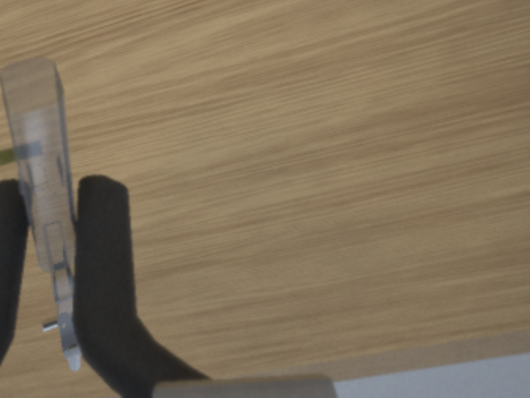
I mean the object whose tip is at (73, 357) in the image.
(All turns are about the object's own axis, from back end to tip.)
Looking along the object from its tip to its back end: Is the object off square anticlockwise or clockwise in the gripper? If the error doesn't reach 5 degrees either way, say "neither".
clockwise
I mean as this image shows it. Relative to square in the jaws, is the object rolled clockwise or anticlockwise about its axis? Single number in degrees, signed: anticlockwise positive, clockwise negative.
+16
